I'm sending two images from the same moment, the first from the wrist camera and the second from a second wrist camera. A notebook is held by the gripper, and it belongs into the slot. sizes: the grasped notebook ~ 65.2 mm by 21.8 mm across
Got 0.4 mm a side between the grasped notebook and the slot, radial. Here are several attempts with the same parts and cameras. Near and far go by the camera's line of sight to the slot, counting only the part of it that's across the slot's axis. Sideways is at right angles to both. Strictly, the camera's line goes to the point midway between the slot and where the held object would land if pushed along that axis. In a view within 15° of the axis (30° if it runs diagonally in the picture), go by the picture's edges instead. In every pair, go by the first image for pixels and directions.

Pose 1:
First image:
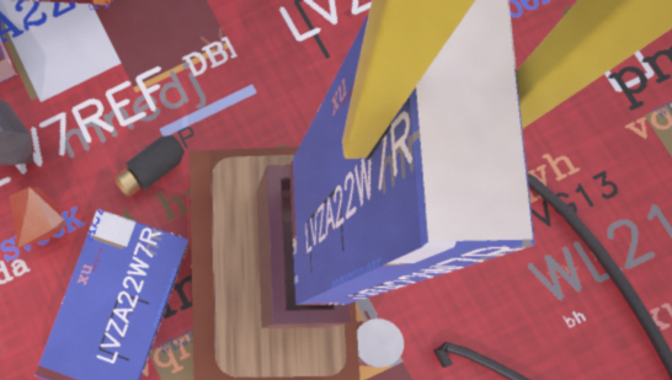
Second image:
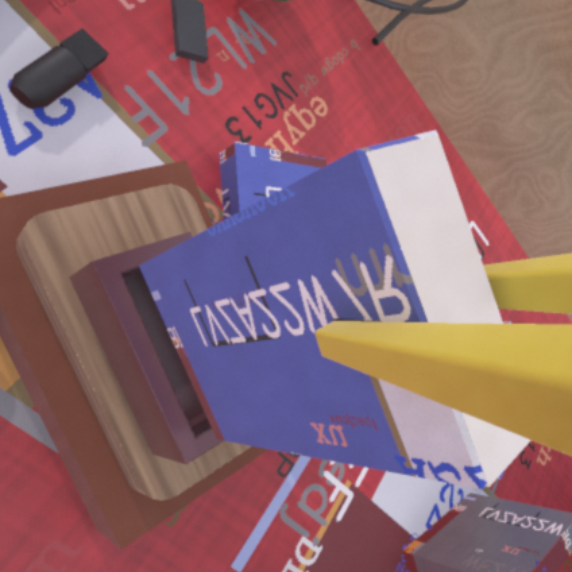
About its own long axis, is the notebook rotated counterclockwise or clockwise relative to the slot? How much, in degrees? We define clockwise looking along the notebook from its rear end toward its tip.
0°

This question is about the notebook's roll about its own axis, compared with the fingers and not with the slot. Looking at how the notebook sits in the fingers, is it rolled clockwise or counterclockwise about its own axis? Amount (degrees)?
0°

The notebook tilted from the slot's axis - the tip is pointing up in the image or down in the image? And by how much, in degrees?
0°

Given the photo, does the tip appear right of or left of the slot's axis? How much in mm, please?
0 mm

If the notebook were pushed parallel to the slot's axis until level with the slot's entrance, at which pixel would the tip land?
(307, 242)

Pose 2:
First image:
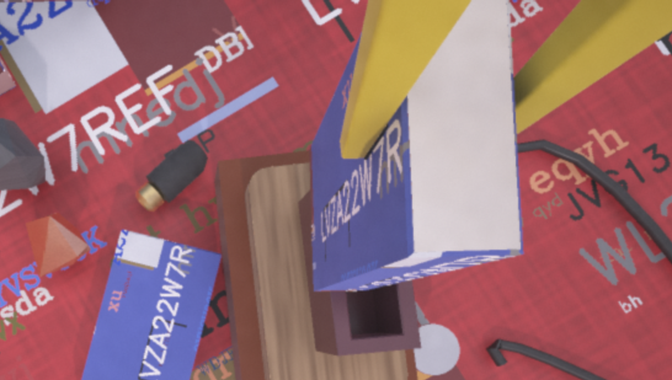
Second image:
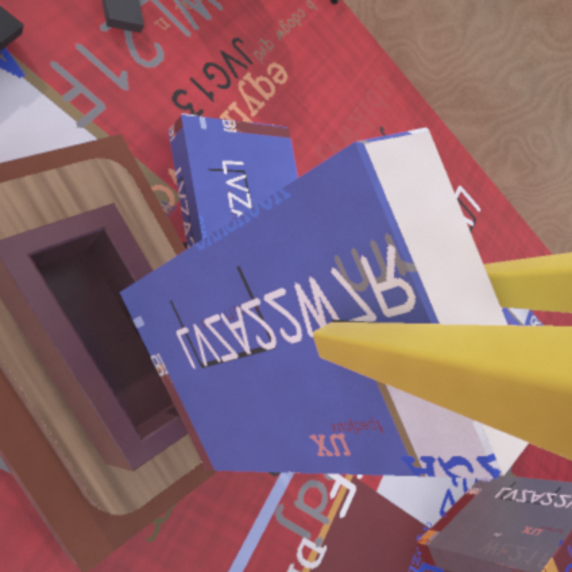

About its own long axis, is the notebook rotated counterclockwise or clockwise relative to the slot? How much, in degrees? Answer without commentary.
5° clockwise

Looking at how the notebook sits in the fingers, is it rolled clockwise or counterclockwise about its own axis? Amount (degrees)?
0°

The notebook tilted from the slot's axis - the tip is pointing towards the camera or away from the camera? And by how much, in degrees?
5° away

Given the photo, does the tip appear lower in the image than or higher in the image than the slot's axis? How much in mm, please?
24 mm higher

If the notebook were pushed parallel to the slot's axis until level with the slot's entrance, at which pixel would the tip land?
(335, 220)
